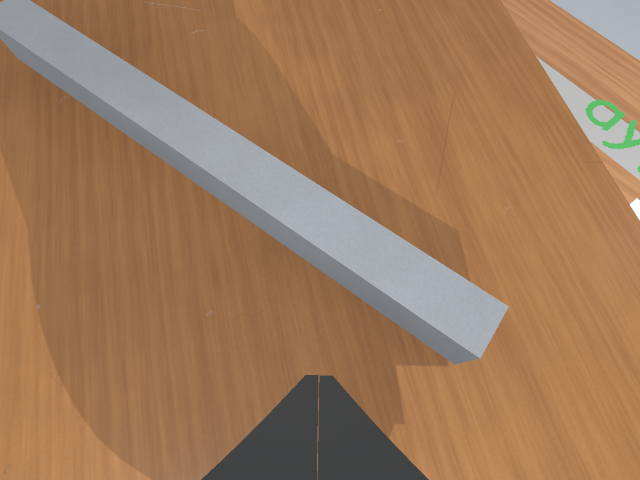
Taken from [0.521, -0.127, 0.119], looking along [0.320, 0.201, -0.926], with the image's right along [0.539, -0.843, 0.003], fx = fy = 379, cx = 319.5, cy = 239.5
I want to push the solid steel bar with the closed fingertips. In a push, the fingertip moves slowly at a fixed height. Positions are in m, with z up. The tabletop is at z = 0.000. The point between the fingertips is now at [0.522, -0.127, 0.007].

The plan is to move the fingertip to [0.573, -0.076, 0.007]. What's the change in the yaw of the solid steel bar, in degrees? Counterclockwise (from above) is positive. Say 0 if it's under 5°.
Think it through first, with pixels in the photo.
The push goes from [318, 390] to [273, 171].
In the photo, it goes mostly up.
The center of mass is at [208, 154]. Projected to the push's height, it's at [209, 158].
The push's line passes right of the center of mass.
Pushing up, right of the center of mass, turns it counterclockwise.
Answer: 12
